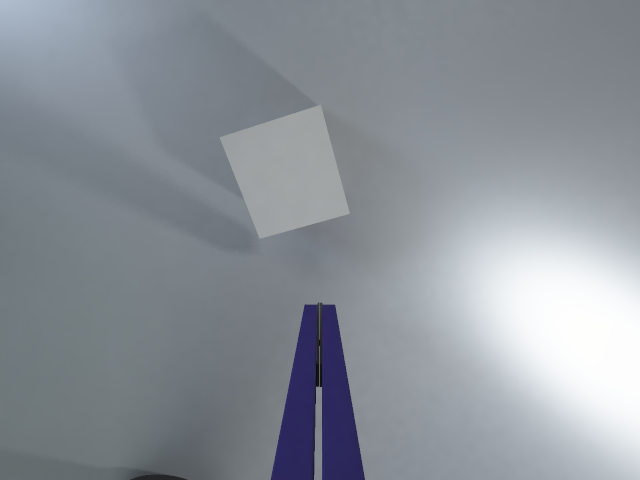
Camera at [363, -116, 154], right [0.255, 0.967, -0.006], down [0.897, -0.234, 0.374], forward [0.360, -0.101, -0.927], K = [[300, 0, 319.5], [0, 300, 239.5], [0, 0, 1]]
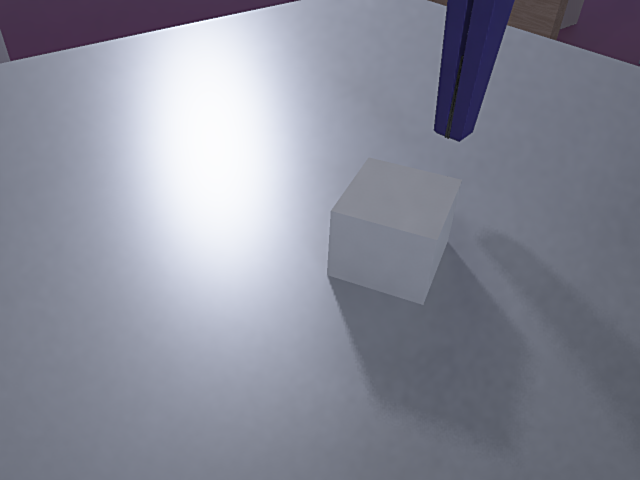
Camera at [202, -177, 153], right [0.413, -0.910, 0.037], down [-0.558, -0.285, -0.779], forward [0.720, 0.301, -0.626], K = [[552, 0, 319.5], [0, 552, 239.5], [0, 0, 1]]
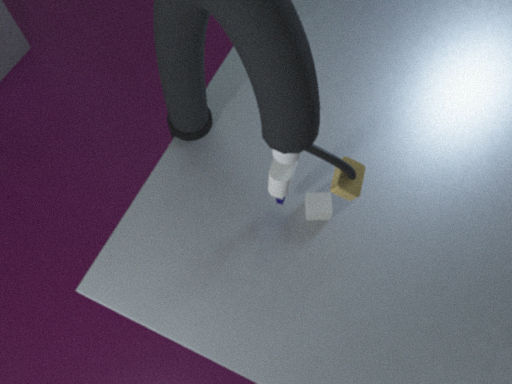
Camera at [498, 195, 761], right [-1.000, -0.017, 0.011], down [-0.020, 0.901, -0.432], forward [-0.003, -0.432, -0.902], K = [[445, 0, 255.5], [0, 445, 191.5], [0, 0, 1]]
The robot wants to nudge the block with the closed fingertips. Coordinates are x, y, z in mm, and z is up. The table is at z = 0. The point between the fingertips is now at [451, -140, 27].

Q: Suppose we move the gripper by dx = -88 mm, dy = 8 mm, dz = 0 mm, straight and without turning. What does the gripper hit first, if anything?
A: The block

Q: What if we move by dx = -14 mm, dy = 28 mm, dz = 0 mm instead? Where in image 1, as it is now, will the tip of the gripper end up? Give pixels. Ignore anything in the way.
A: [369, 276]
